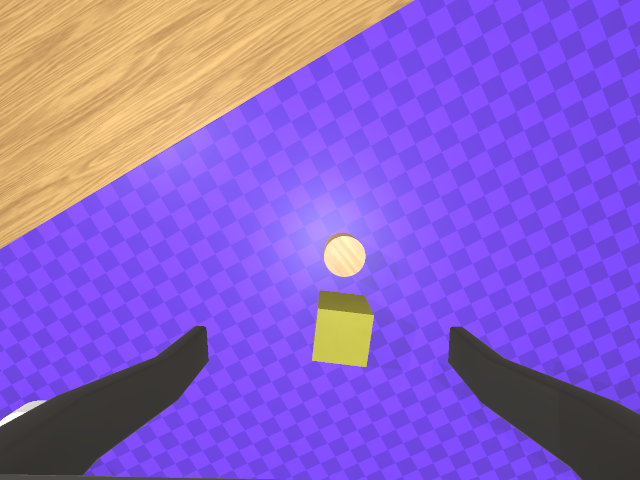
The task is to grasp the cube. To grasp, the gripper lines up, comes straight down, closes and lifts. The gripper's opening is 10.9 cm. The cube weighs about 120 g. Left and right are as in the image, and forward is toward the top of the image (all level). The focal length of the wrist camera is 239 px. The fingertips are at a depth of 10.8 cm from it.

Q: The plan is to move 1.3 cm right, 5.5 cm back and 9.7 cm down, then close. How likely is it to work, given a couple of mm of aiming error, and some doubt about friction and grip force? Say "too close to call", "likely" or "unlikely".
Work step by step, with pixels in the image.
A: Open fingertips: [279, 342] and [402, 343]
Their height above the table: 6.0 cm
Way in: clear.
Between the pads: nothing. They close 0.9 cm short of it.
Answer: unlikely

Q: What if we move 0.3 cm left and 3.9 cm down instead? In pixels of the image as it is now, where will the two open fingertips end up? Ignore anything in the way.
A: [233, 310] and [410, 309]

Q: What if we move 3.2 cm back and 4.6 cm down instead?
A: [244, 351] and [410, 352]

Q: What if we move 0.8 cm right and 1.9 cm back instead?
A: [227, 382] and [464, 384]

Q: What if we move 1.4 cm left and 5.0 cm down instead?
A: [223, 302] and [388, 302]
